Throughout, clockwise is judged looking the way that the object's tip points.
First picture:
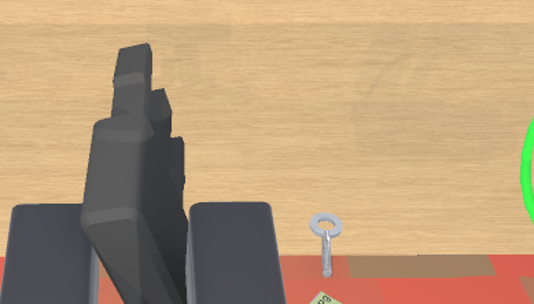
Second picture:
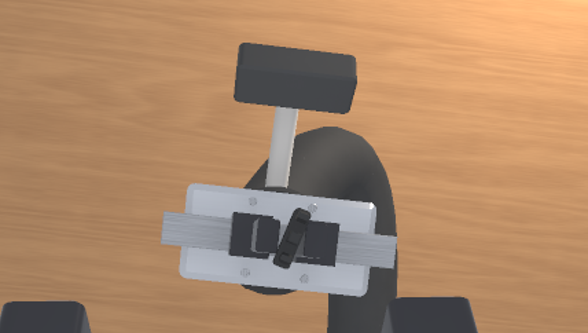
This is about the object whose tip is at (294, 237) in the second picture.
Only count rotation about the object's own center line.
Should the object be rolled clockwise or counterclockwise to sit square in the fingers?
clockwise

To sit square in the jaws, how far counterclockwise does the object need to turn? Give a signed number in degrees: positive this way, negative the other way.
-17
